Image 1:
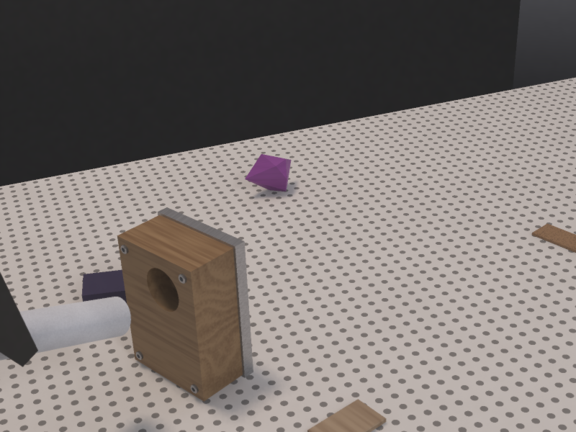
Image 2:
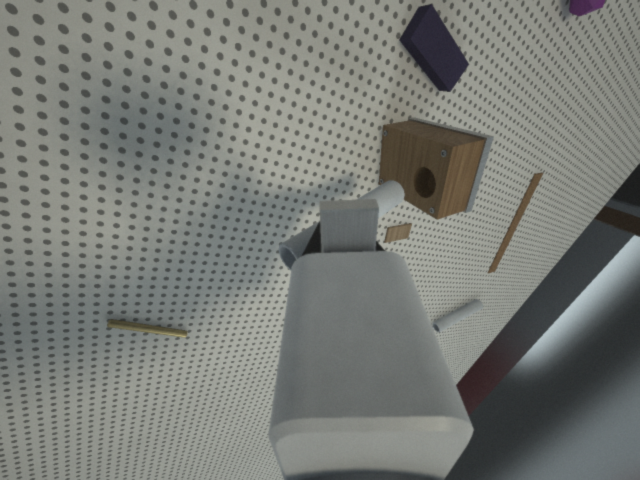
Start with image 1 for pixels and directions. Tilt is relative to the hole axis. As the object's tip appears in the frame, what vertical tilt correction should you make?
Tip tilted up
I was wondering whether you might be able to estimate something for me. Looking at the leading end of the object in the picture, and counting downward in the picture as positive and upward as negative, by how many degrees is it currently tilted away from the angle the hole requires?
+15°
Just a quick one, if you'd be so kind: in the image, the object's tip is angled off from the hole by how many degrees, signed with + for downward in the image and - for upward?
+15°
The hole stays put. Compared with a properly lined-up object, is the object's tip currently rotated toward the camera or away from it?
The tip is rotated 14° away from the camera.
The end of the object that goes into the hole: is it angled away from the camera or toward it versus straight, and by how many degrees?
Away from the camera, 14°
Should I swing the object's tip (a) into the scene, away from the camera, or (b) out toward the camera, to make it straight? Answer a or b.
b
